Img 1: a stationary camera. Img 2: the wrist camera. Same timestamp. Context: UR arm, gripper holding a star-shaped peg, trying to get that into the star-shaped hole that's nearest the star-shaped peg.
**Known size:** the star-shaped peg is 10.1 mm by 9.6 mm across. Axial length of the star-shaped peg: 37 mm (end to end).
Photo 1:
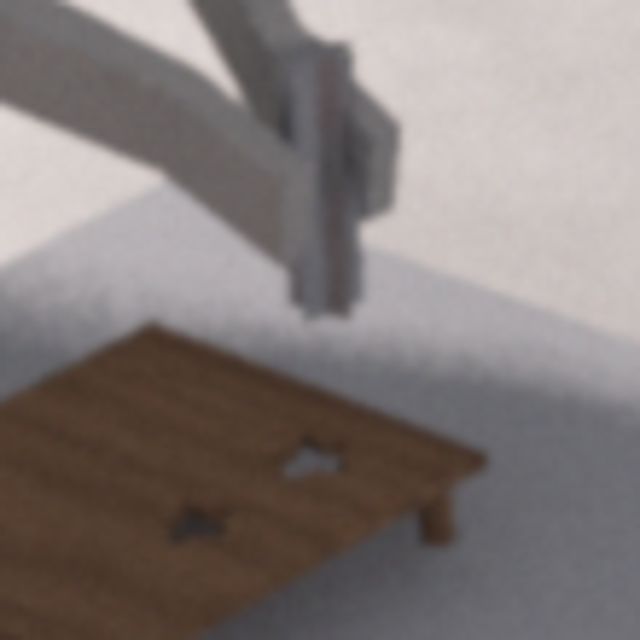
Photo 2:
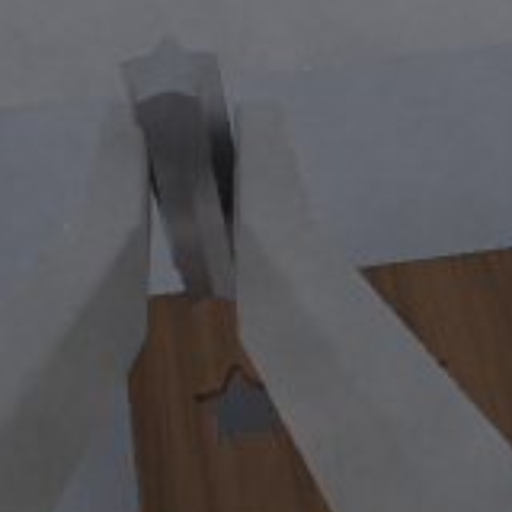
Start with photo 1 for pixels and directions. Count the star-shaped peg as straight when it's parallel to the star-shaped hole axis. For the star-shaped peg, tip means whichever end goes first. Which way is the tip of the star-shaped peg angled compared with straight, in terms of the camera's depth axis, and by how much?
Toward the camera, 3°
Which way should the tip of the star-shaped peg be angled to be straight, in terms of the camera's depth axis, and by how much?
Away from the camera, 3°
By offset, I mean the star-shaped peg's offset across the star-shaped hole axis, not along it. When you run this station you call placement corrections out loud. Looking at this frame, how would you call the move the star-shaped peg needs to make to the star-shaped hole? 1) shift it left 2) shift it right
1
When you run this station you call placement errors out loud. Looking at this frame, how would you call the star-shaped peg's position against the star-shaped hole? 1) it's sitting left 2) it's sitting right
2
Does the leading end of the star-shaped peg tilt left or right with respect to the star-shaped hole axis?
Left
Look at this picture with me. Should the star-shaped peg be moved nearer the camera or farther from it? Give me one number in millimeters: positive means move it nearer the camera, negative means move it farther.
-2.2 mm
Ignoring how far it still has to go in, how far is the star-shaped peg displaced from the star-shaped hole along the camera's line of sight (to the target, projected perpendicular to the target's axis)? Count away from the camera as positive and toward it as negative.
-2.2 mm
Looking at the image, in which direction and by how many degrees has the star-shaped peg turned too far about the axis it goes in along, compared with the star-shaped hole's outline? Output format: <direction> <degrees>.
clockwise 7
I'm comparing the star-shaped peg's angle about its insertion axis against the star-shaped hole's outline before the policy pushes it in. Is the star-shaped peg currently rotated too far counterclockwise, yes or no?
No.
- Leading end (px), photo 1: (326, 307)
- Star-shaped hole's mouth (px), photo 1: (309, 455)
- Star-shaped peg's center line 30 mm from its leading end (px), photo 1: (316, 96)
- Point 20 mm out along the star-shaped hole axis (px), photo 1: (295, 324)
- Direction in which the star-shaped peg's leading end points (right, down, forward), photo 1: [0.04, 0.90, 0.44]
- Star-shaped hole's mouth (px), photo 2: (241, 403)
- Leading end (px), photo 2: (214, 275)
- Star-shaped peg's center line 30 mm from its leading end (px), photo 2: (177, 112)
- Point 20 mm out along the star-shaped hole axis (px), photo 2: (235, 318)
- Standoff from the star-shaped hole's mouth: 23.2 mm
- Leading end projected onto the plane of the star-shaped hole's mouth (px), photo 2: (223, 376)
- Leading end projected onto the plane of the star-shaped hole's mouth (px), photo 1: (343, 460)
